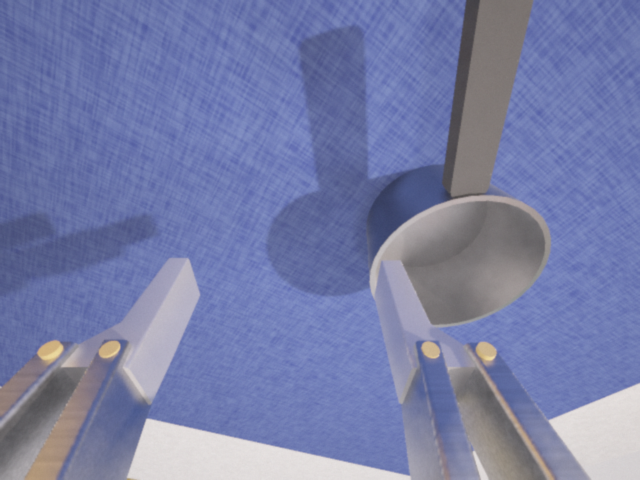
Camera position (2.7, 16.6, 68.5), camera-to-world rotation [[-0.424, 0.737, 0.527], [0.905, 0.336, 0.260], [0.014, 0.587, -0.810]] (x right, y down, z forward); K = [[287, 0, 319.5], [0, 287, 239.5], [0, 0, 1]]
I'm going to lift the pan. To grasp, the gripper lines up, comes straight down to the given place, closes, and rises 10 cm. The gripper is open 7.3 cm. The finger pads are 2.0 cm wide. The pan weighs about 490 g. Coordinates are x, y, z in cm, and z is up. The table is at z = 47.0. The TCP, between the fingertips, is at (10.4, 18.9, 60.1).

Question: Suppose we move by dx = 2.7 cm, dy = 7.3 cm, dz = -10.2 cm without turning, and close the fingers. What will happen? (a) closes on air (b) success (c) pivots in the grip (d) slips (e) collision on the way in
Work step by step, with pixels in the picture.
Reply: Open fingertips: (323, 238) and (414, 239)
Their height above the table: 2.8 cm
Way in: clear.
The fingers overlap it by 3.9 cm from their tips.
Width at the pads: 0.9 cm
Once gripped, the pads press on it about 5° from head-on.
Weight: about 490 g
Center of mass: (437, 233), 5.6 cm horizontally from the middle of where it's gripped
The pads can hold that.
Answer: b

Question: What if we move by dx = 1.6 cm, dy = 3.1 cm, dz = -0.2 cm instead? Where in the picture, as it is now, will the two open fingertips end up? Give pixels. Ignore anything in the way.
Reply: (257, 319) and (414, 319)

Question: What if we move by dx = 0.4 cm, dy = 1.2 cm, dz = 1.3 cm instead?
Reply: (212, 316) and (403, 317)

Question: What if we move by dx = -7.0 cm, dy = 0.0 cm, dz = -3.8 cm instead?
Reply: (265, 82) and (457, 87)

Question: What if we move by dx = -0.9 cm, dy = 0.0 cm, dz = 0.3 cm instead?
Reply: (196, 268) and (390, 270)
